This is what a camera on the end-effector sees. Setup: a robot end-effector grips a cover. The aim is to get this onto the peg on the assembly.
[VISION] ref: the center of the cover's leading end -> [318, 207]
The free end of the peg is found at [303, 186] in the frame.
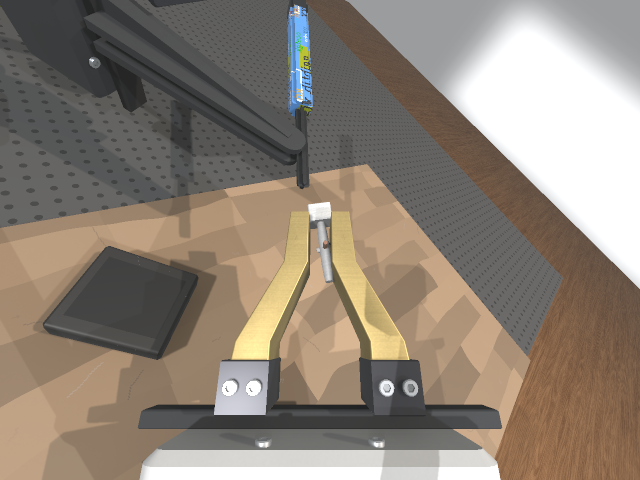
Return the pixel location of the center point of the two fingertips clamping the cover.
[319, 223]
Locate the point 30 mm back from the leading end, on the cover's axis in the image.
[327, 266]
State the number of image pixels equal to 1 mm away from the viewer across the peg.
1.1
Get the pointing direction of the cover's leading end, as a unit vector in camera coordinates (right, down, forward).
[-0.13, -0.94, 0.32]
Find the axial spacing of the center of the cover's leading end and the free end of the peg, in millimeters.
8.8 mm
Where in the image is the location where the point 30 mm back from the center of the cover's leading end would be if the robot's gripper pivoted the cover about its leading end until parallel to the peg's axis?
[321, 266]
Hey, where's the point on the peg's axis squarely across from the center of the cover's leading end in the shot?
[303, 203]
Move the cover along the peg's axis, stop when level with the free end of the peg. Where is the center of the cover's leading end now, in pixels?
[317, 192]
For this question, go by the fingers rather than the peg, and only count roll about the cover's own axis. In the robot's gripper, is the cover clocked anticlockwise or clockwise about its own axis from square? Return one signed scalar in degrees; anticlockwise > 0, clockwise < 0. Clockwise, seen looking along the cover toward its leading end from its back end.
0
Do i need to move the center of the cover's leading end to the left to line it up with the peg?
Yes
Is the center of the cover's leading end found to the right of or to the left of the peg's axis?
Right
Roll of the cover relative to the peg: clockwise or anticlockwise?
Anticlockwise
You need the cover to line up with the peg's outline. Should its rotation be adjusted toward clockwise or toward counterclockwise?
It should be adjusted toward clockwise.
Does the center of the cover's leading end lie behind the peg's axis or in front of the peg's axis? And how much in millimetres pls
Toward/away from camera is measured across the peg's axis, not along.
Behind, 5.4 mm
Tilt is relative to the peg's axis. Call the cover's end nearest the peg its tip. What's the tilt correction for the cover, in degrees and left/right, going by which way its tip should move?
5° right
